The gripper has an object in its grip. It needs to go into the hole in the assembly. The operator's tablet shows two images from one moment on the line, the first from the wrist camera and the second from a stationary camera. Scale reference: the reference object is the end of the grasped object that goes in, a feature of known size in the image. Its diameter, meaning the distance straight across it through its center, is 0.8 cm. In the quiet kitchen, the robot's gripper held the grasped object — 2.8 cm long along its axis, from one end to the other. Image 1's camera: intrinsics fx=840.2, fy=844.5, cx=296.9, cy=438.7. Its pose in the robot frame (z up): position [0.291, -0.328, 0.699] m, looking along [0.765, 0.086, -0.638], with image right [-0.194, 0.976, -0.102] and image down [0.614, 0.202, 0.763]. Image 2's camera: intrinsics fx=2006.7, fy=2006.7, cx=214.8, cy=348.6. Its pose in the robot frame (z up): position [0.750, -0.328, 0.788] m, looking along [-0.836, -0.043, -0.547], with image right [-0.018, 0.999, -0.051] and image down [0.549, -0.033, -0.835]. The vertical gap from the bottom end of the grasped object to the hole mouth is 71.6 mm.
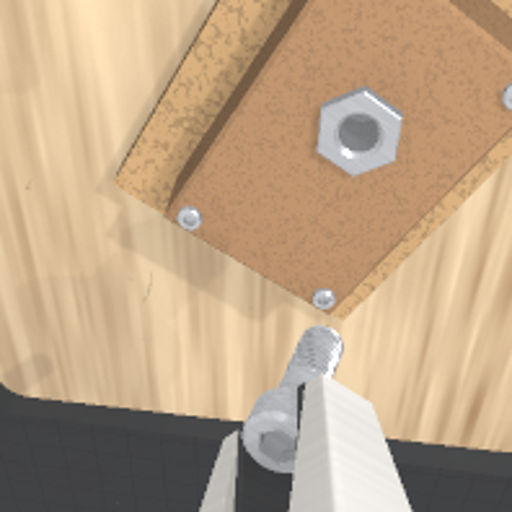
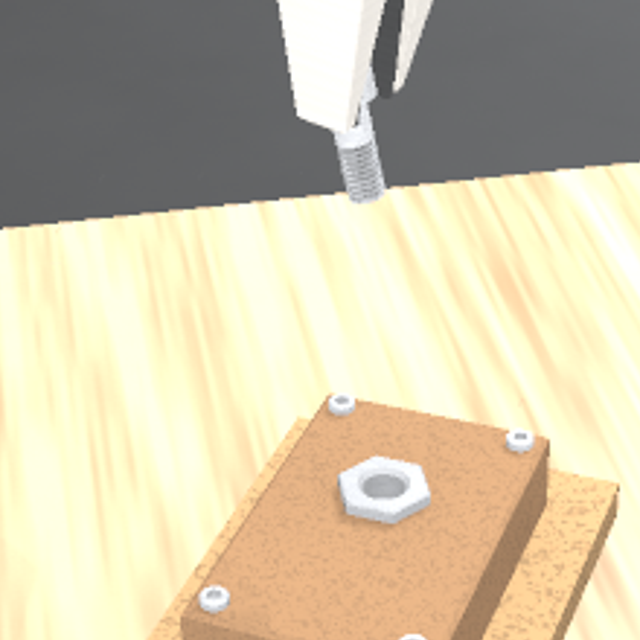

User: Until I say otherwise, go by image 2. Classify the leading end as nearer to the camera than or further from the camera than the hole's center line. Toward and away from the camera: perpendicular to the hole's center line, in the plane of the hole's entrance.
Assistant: further

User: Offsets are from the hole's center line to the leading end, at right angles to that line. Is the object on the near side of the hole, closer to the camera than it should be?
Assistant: No

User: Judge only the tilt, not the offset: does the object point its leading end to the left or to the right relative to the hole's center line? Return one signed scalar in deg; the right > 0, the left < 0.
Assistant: 11

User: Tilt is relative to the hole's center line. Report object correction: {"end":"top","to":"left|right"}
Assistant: {"end":"top","to":"right"}

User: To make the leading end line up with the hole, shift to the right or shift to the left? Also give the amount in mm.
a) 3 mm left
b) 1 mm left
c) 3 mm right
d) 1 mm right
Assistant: c
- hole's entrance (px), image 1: (358, 136)
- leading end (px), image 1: (322, 343)
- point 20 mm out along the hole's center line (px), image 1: (353, 185)
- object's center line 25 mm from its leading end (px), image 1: (284, 433)
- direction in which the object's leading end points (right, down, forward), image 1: [0.26, -0.64, 0.72]
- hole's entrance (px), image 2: (383, 483)
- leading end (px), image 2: (367, 196)
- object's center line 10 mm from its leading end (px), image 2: (357, 151)
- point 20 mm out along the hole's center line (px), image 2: (383, 409)
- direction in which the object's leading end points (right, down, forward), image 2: [0.23, 0.87, 0.44]
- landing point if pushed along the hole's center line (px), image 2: (370, 480)
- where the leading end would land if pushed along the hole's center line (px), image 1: (348, 128)

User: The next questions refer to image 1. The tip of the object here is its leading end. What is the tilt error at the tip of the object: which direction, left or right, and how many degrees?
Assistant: Right, 10°
